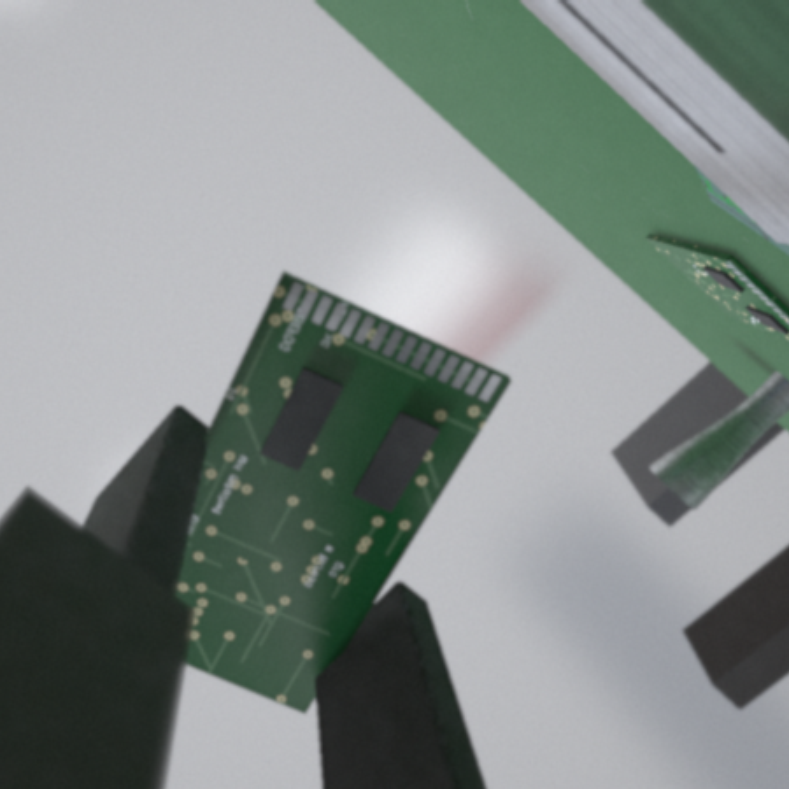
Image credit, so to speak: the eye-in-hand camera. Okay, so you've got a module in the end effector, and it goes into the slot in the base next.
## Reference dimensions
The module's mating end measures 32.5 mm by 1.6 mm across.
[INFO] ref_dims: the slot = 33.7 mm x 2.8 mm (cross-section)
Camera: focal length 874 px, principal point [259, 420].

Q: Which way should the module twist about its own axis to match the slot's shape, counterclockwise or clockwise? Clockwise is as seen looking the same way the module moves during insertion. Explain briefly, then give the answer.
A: Across its tip, its midline runs from [282, 271] to [511, 377]
Matched to the slot, that would run from [284, 267] to [513, 383]
So it's rolled about 7° clockwise
Answer: counterclockwise
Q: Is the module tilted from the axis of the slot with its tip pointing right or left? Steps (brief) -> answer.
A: Tip at [398, 325]
50 mm back along its center line: [240, 615]
If it were straight, that would be at [159, 580]
The difference has a component of 85.0 px right
At about 6.82 px/mm, that's 85.0 / 6.82 = 12.5 mm
Its rear end leans asin(12.5 / 50) = 14° that way, so its tip points left
Answer: left
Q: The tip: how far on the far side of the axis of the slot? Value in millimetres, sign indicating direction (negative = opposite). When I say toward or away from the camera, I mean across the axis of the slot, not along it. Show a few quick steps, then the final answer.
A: Tip at [398, 325], slot at [613, 48]
Gap along the axis ≈ 38.3 mm
Pushed straight in, it lands at [630, 77]
Its miss has a component of 9.1 px farther from the camera
Scale that way ≈ 2.25 px/mm
Offset = 9.1 / 2.25 = 4.0 mm
Answer: 4.0
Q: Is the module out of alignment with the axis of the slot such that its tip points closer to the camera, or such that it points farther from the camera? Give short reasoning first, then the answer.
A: If it were straight, the module would be seen about 97° from end-on
It's seen about 103° from end-on
Its rear end leans 103 - 97 = 6° farther from the camera, so its tip points closer to the camera
Answer: closer
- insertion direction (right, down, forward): [0.64, -0.70, -0.30]
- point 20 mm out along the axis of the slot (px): [481, 192]
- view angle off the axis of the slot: 77°
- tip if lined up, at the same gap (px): [374, 308]
